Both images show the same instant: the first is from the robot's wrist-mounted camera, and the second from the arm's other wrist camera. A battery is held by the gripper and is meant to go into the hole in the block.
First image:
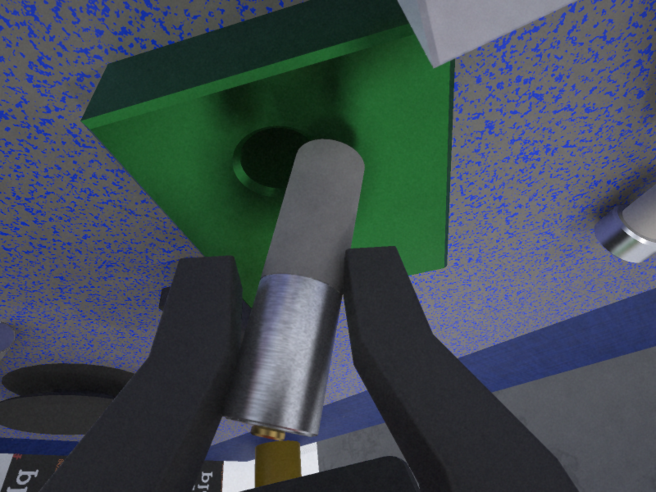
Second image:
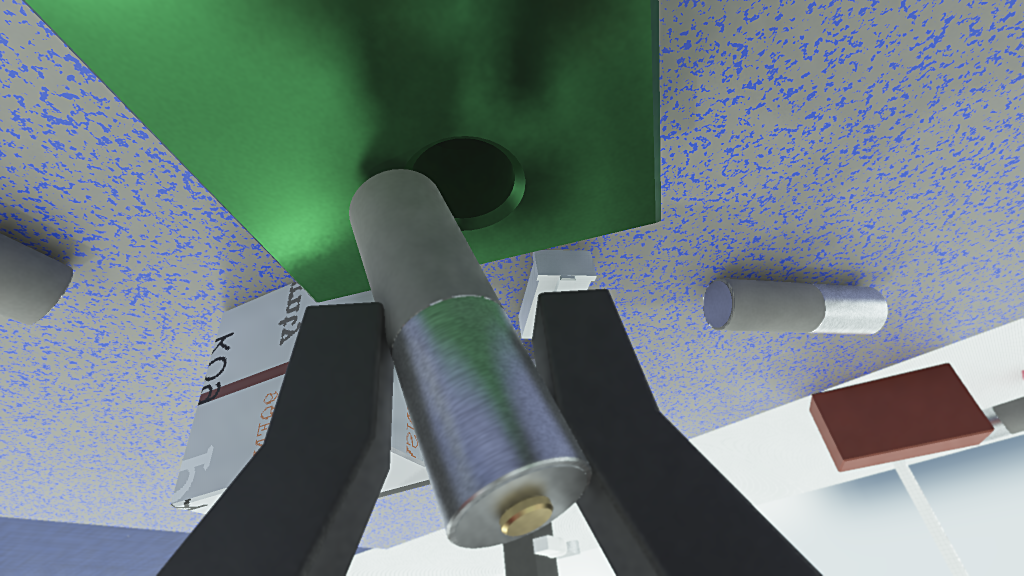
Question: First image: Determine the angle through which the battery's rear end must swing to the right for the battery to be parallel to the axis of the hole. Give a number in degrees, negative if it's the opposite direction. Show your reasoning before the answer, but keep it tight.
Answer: Leading end at [330, 163]
50 mm back along its center line: [269, 428]
If it were straight, that would be at [373, 425]
The difference has a component of 105.4 px to the left
At about 7.39 px/mm, that's 105.4 / 7.39 = 14.3 mm
Its rear end leans asin(14.3 / 50) = 17° that way, so its leading end points to the right
Answer: 17

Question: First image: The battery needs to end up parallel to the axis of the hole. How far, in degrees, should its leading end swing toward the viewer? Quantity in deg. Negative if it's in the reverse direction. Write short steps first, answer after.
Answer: If it were straight, the battery would be seen about 41° from end-on
It's seen about 50° from end-on
Its rear end leans 50 - 41 = 9° away from the viewer, so its leading end points toward the viewer
Answer: -9

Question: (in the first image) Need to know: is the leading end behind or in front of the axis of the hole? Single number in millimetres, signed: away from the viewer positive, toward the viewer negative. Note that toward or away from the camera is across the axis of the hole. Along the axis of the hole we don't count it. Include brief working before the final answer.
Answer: The first image: leading end at [330, 163], hole at [279, 165]
The second image: leading end at [396, 209], hole at [463, 187]
Let g be the gap along the axis, d the offset away from the first image's camera, and s the offset to the right in the first image
s ≈ 10.6 mm
In the first image it looks -0.2 mm out along the axis: 0.65 g + 0.75 d - 0.08 s = -0.2
In the second image it looks 2.7 mm out along the axis: 0.67 g - 0.74 d + 0.04 s = 2.7
Solving: g = 2.2 mm, d = -1.1 mm
Answer: -1.1

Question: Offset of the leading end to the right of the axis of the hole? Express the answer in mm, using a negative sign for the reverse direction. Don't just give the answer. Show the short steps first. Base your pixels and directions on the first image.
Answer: Leading end at [330, 163], hole at [279, 165]
Gap along the axis ≈ 2.2 mm
Pushed straight in, it lands at [329, 156]
Its miss has a component of 50.6 px to the right
Scale that way ≈ 4.76 px/mm
Offset = 50.6 / 4.76 = 10.6 mm
Answer: 10.6
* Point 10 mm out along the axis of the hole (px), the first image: [280, 199]
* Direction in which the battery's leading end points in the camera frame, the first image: [0.18, -0.87, 0.46]
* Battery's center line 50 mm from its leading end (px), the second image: [523, 509]
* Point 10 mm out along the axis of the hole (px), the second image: [467, 235]
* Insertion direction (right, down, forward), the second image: [-0.10, -0.80, 0.60]
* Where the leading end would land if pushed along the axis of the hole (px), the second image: [396, 199]
